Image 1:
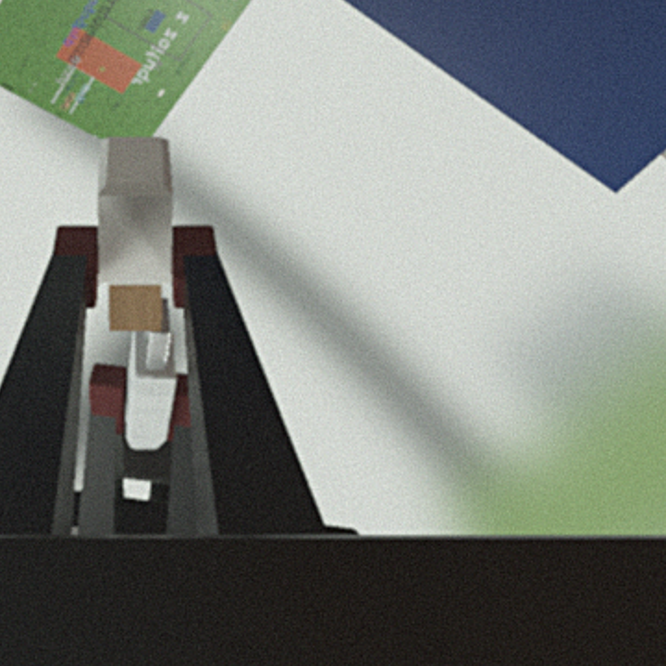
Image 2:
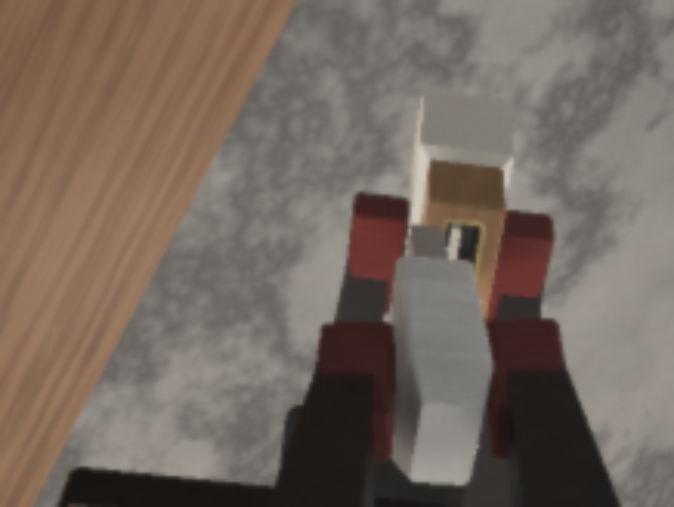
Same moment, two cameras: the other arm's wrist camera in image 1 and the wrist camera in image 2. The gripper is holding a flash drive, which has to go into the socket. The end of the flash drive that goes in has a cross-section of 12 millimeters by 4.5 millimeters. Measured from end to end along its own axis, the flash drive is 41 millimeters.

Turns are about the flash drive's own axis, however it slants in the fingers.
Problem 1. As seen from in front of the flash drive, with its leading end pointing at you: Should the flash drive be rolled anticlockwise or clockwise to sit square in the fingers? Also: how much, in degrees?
9° clockwise
